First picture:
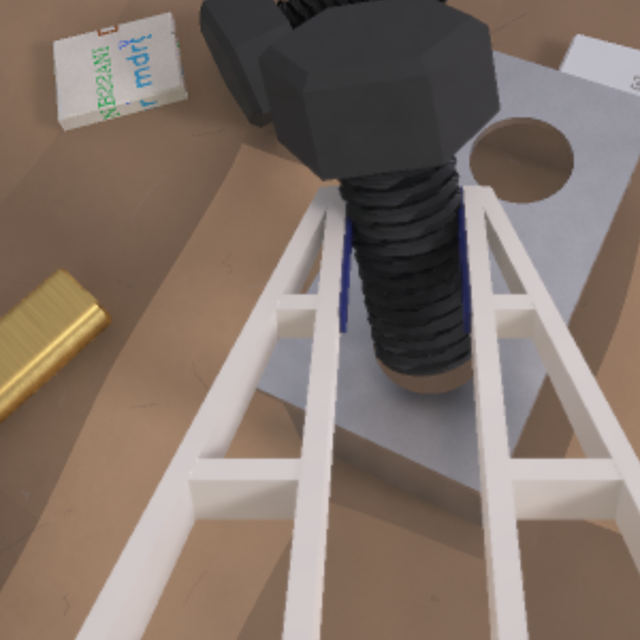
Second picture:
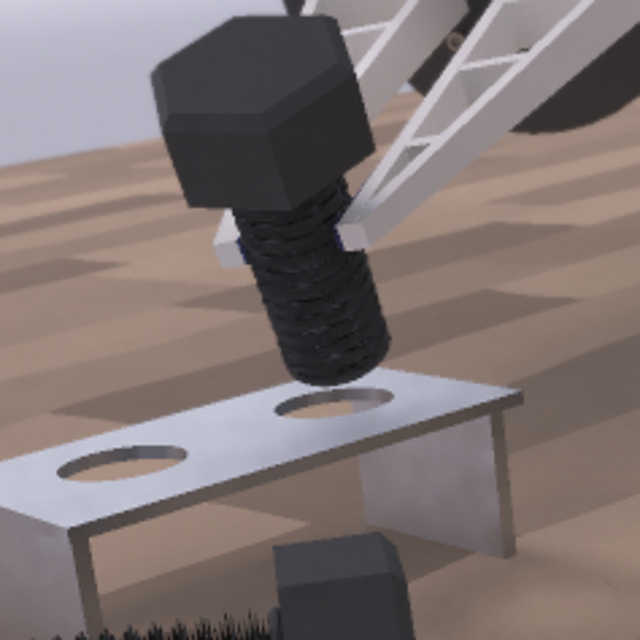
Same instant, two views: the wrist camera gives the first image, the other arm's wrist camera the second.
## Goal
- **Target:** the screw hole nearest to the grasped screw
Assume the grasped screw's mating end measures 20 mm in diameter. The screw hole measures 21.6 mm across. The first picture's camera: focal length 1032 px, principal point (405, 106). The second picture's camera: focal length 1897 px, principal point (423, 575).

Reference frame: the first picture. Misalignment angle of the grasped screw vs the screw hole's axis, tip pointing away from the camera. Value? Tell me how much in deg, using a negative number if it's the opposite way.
-27.9

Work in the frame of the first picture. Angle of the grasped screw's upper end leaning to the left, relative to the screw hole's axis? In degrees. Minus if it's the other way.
1.4

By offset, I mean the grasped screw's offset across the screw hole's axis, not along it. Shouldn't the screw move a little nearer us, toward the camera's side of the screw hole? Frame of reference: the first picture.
No

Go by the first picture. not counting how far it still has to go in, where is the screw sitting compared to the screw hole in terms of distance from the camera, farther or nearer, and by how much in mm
nearer, 4 mm
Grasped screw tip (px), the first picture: (430, 342)
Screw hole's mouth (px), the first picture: (430, 337)
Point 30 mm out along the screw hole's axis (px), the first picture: (418, 258)
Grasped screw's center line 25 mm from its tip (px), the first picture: (406, 221)
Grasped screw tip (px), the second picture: (338, 352)
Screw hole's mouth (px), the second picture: (333, 402)
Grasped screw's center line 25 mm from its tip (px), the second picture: (302, 239)
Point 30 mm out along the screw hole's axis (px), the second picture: (312, 233)
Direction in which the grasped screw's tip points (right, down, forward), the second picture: [0.21, 0.68, 0.70]
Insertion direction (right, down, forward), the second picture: [0.11, 0.94, 0.31]
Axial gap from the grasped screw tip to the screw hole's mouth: 8 mm
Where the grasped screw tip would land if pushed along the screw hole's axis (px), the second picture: (343, 396)
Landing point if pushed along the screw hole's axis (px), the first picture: (433, 360)

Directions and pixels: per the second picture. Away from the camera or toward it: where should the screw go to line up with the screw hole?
Toward it

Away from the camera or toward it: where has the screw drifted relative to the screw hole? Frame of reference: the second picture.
Away from it
